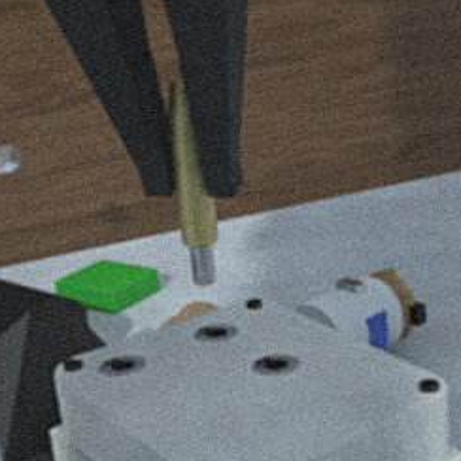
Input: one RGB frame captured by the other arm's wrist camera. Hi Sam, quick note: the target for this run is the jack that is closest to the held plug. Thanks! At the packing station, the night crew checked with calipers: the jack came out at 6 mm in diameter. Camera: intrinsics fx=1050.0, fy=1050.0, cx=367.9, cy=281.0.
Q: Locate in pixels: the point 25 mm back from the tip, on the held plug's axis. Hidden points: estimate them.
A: [194, 185]
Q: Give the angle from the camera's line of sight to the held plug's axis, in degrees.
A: 70
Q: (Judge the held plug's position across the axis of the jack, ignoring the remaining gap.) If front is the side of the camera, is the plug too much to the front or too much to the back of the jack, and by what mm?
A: Too much to the back, 2.7 mm.
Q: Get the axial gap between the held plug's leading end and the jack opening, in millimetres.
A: 12.5
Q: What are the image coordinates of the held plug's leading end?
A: [205, 283]
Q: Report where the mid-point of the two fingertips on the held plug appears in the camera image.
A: [194, 189]
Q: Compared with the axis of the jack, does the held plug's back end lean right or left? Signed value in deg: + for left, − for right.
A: 0
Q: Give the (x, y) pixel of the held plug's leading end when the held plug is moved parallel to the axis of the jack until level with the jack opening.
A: [210, 329]
